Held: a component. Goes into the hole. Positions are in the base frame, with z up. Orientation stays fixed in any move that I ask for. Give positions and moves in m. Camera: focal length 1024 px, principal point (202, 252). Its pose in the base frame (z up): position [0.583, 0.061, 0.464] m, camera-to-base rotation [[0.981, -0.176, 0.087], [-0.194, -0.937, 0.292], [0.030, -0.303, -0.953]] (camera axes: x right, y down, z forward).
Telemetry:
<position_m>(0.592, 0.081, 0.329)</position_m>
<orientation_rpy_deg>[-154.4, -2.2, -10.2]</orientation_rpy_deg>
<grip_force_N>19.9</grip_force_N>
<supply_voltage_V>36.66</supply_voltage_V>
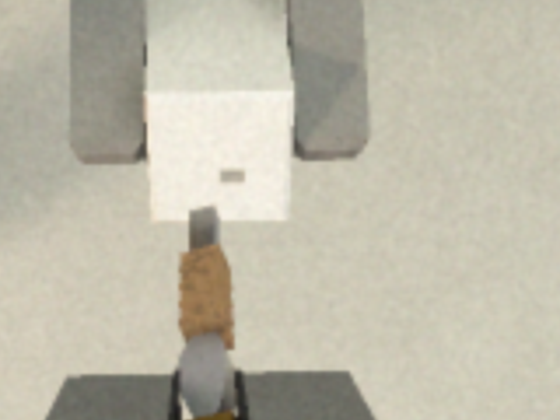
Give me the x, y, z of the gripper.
(0.592, 0.081, 0.329)
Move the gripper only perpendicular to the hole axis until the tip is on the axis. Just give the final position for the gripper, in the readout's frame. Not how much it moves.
(0.597, 0.076, 0.323)
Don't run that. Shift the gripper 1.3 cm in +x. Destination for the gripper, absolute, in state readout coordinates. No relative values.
(0.605, 0.081, 0.329)
